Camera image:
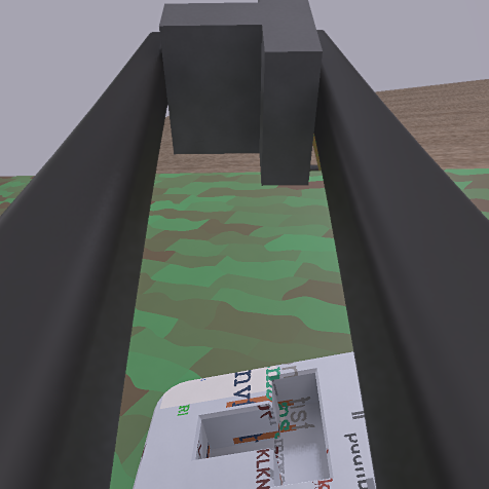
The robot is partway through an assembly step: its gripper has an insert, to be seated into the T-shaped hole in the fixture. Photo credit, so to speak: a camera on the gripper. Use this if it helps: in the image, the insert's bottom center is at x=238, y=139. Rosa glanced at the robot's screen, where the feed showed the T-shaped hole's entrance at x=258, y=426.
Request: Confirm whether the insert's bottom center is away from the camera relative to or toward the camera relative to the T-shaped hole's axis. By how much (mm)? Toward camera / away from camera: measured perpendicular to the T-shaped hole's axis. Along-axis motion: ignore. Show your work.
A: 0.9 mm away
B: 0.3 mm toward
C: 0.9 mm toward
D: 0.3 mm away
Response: Bottom at x=238, y=139, T-shaped hole at x=258, y=426
Gap along the axis ≈ 93.8 mm
Pushed straight in, it lands at x=306, y=409
Its miss has a component of 2.3 px away from the camera
Scale that way ≈ 2.43 px/mm
Offset = 2.3 / 2.43 = 0.9 mm
=> A
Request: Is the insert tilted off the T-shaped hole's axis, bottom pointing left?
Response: Yes
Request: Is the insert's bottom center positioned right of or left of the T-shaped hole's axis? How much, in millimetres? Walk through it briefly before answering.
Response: Bottom at x=238, y=139, T-shaped hole at x=258, y=426
Gap along the axis ≈ 93.8 mm
Pushed straight in, it lands at x=306, y=409
Its miss has a component of 50.7 px right
Scale that way ≈ 3.06 px/mm
Offset = 50.7 / 3.06 = 16.6 mm
=> 16.6 mm right
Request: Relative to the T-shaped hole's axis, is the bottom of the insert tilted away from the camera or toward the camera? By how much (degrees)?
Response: 29° away
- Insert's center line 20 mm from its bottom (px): x=237, y=85
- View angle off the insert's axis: 49°
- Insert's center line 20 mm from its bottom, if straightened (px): x=221, y=75
